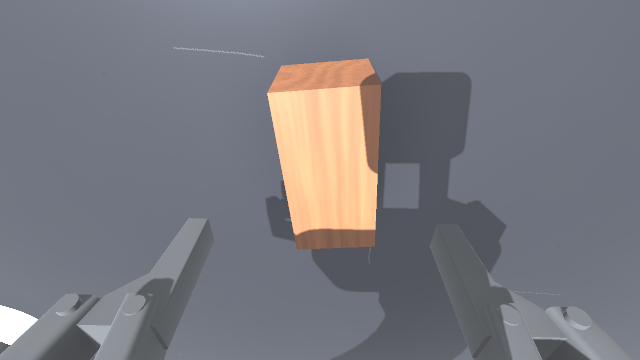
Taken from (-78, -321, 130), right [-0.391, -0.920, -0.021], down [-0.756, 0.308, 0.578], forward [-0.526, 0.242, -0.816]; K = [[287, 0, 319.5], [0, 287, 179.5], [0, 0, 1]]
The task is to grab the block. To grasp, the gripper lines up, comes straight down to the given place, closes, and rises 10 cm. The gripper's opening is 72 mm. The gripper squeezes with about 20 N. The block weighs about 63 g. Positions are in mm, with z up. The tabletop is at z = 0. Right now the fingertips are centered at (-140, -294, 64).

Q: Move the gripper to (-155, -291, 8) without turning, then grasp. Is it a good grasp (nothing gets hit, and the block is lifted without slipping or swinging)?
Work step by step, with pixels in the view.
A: Open fingertips: (259, 171) and (399, 174)
Their height above the table: 8 mm
Way in: clear.
The fingers overlap it by 28 mm from their tips.
Width at the pads: 38 mm
Once gripped, the pads press on it about 5° from head-on.
Weight: about 63 g
Center of mass: (330, 160), 14 mm horizontally from the middle of where it's gripped
The pads can hold that.
Answer: Yes.
